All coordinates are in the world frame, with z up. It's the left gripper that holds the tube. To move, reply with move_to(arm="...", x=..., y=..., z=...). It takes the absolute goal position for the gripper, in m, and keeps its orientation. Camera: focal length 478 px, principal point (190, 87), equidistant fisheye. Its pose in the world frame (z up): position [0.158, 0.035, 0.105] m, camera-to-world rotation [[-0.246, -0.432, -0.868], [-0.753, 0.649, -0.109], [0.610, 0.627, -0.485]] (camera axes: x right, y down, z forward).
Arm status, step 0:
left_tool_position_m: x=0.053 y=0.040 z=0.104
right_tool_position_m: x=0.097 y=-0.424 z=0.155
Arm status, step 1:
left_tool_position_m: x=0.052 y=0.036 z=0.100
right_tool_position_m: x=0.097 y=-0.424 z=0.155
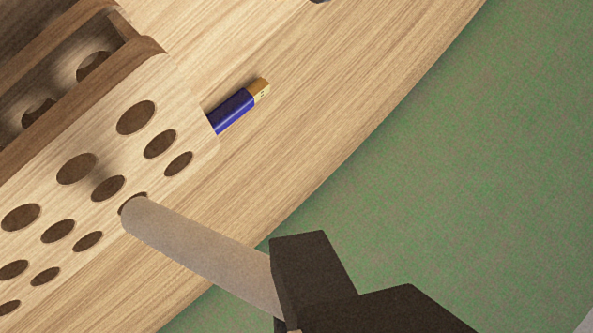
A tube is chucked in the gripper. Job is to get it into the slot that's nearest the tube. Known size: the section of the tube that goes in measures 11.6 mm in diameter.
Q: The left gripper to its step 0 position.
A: move_to(arm="left", x=0.053, y=0.040, z=0.104)

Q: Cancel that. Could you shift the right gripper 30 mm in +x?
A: move_to(arm="right", x=0.127, y=-0.424, z=0.155)
